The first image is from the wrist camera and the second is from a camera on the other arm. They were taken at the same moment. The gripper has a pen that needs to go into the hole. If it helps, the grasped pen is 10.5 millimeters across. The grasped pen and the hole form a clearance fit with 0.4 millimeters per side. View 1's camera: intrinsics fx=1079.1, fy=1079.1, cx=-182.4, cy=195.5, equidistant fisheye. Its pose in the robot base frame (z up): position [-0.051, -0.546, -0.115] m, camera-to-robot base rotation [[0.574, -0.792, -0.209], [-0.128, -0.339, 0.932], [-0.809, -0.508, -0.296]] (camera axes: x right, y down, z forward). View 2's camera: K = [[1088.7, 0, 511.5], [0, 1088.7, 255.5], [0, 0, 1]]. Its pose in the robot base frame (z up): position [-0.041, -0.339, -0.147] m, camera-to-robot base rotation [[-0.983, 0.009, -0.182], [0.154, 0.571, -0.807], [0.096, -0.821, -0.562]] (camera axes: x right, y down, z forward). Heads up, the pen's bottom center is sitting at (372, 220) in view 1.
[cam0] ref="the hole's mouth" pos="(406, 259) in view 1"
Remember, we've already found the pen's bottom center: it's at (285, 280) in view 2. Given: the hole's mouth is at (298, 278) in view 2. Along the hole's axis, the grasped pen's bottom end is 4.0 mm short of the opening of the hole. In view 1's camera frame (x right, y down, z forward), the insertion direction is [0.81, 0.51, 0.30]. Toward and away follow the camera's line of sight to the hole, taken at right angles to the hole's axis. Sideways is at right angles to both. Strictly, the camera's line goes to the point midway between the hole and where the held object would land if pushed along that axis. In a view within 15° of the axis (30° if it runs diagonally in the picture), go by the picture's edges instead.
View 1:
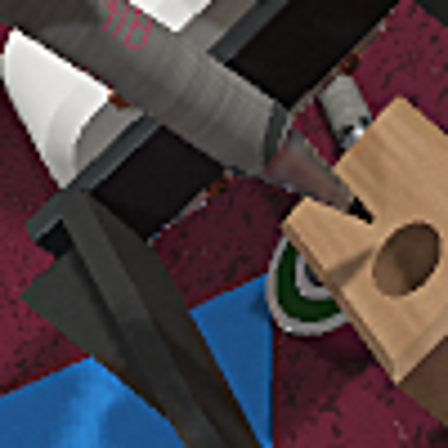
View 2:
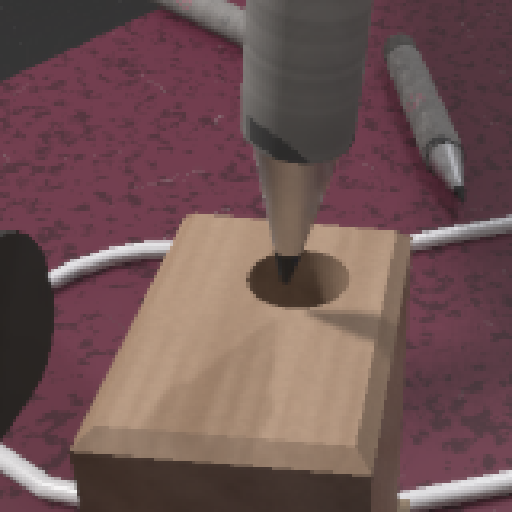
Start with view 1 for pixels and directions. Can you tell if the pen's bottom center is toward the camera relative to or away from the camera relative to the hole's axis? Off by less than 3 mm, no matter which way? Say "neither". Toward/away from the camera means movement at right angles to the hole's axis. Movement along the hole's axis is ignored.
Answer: Away

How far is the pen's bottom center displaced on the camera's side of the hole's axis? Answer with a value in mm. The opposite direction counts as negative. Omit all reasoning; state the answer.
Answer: -6.0

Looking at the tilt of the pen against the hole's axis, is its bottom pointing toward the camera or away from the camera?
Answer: Toward

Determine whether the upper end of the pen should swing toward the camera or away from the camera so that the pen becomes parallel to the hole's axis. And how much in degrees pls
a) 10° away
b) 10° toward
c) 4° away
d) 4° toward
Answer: b

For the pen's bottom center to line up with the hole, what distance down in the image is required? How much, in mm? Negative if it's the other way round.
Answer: 0.7
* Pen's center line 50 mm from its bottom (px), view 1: (77, 18)
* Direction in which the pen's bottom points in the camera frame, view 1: [0.86, 0.49, 0.11]
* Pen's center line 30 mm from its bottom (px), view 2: (306, 41)
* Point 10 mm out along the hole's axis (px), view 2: (297, 202)
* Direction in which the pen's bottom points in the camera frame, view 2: [-0.20, 0.71, 0.68]
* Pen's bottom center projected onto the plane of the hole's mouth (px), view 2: (286, 310)
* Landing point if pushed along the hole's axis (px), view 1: (387, 235)
